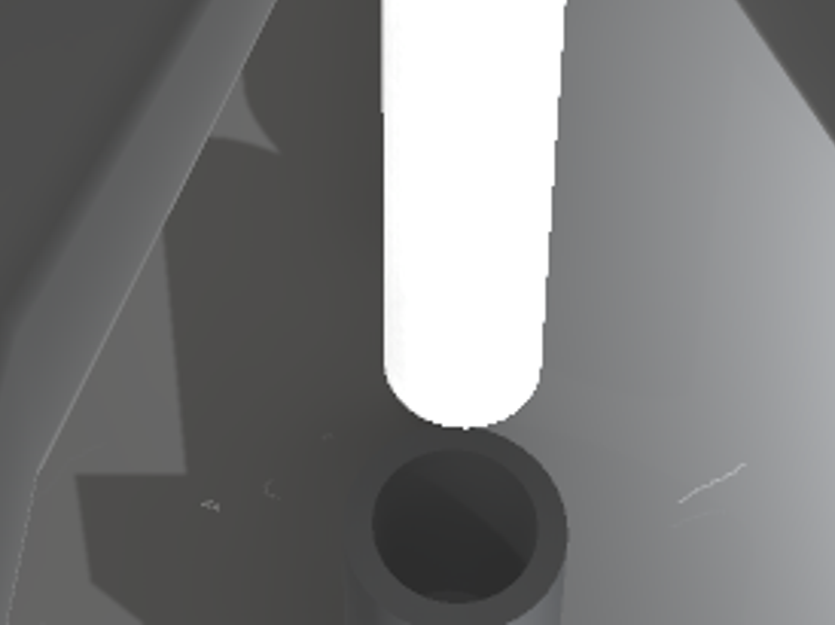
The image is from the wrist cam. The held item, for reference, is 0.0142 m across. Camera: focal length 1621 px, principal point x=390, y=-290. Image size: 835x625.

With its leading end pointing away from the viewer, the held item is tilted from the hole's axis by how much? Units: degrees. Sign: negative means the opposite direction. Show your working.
If it were straight, the held item would be seen about 39° from end-on
It's seen about 39° from end-on
Its tail end leans 39 - 39 = 0°
Answer: 0
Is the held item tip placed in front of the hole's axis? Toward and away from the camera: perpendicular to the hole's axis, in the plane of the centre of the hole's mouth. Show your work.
Leading end at x=461, y=359, hole at x=454, y=523
Gap along the axis ≈ 19.2 mm
Pushed straight in, it lands at x=457, y=493
Its miss has a component of 29.3 px away from the viewer
Scale that way ≈ 9.59 px/mm
Offset = 29.3 / 9.59 = 3.1 mm
Answer: No
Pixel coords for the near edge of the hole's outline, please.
x=452, y=603
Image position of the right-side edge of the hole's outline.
x=537, y=528
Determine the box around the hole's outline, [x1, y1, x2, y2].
[372, 450, 537, 602]
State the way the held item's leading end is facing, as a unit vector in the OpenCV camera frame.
[0.00, 0.87, 0.49]
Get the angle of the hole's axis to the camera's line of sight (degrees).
34
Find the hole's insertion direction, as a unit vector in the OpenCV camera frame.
[0.00, 0.87, 0.49]
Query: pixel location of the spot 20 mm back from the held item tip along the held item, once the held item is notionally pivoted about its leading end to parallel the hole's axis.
x=467, y=199
